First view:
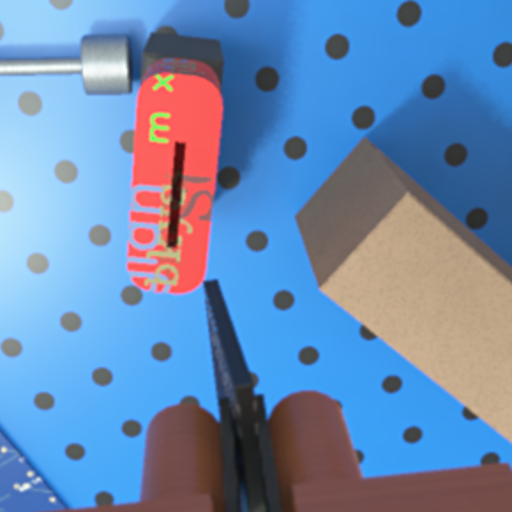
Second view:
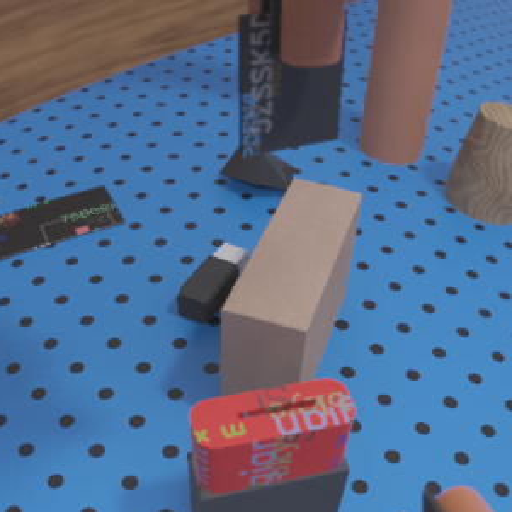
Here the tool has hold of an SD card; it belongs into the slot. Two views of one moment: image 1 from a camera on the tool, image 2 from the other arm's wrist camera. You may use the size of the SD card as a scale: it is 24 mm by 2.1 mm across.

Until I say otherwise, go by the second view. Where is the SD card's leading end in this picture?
[289, 146]

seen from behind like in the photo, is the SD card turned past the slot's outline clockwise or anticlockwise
anticlockwise

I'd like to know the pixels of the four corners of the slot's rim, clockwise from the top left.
[236, 412], [314, 398], [317, 404], [239, 419]

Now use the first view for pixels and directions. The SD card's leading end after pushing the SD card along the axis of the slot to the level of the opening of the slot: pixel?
[210, 197]

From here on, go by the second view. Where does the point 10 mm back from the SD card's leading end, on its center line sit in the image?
[291, 106]

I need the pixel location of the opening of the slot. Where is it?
[277, 408]

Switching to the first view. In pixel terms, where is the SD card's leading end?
[219, 357]

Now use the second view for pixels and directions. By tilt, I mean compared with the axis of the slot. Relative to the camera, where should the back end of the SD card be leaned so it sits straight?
Toward the camera

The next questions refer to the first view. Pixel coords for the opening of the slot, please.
[176, 196]

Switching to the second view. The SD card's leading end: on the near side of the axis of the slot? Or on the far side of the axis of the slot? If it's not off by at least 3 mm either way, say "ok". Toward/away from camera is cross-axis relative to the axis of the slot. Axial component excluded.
far side

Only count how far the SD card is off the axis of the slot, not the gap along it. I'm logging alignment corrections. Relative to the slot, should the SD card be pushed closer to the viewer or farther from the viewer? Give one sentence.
It should be pushed closer to the viewer.

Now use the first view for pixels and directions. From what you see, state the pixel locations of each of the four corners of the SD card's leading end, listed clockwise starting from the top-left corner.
[202, 280], [217, 278], [234, 428], [220, 430]

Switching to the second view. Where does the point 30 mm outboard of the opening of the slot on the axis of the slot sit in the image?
[284, 339]

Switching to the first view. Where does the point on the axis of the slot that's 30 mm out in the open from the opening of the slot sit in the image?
[173, 237]

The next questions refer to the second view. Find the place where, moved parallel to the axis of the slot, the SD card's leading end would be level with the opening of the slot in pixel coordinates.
[269, 390]

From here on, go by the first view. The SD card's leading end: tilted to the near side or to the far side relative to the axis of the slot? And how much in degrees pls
0°
